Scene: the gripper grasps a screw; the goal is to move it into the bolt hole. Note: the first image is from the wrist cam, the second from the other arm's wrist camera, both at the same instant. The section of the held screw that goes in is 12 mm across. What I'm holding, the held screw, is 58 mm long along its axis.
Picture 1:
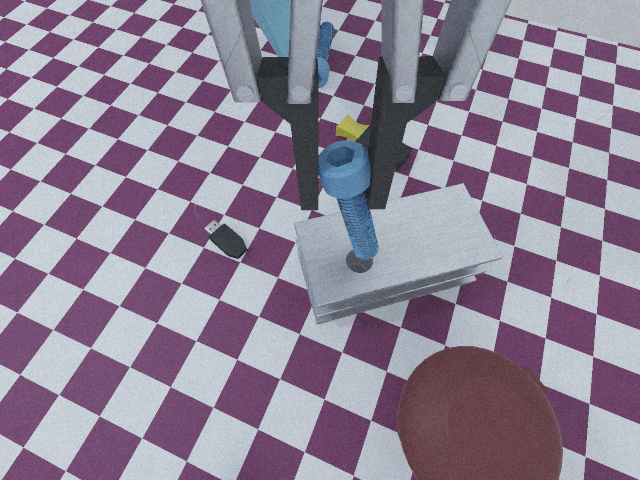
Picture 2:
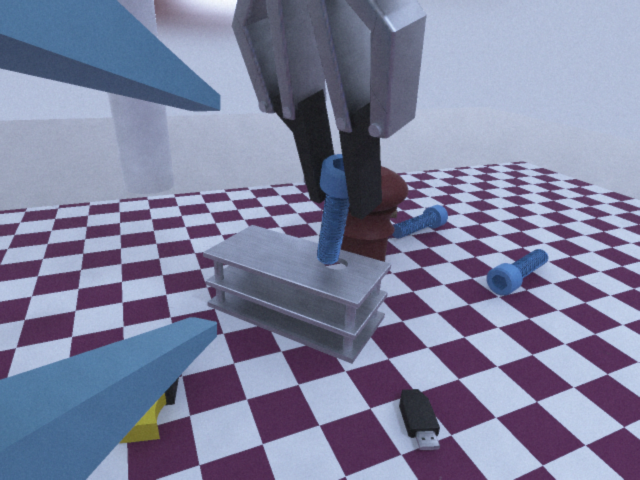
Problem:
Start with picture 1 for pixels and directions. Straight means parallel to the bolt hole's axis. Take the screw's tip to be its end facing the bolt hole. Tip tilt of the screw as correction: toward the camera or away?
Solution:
As correction, the tip should be tilted 5° away from the camera.

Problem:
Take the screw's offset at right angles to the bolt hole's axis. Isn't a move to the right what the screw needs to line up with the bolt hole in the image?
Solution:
No

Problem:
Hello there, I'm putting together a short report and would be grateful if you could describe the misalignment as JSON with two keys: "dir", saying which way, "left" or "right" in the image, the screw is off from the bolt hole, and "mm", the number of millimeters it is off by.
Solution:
{"dir": "right", "mm": 1.7}

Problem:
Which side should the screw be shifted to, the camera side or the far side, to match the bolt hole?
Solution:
The camera side, 4.4 mm.

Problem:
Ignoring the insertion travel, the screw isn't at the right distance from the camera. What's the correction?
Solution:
Bring it closer to the camera.
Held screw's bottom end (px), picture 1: [366, 249]
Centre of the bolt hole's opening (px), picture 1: [359, 260]
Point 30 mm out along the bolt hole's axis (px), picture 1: [367, 231]
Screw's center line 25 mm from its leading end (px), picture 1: [357, 216]
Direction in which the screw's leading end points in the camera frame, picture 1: [0.25, 0.57, 0.78]
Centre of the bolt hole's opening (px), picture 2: [335, 263]
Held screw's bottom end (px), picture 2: [327, 256]
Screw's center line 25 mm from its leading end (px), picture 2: [333, 221]
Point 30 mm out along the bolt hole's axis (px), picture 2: [339, 211]
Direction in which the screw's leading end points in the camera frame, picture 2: [-0.11, 0.72, 0.69]
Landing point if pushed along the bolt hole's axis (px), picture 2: [327, 263]
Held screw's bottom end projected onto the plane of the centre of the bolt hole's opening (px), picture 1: [365, 253]

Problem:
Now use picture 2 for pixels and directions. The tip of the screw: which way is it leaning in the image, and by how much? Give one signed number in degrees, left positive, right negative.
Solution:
5°

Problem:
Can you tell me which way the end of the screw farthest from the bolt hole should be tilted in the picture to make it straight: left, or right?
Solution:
Left
